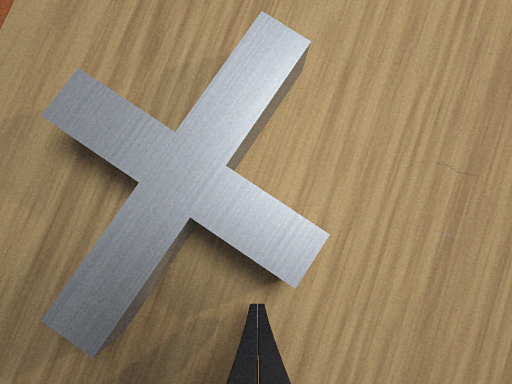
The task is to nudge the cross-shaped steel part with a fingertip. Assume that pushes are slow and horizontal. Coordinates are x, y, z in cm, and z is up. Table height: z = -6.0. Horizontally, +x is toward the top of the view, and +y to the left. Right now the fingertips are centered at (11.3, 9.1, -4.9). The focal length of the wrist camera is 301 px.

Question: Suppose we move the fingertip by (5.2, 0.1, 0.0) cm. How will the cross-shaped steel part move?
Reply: It slides, and turns counterclockwise by about 25° (seen from above).
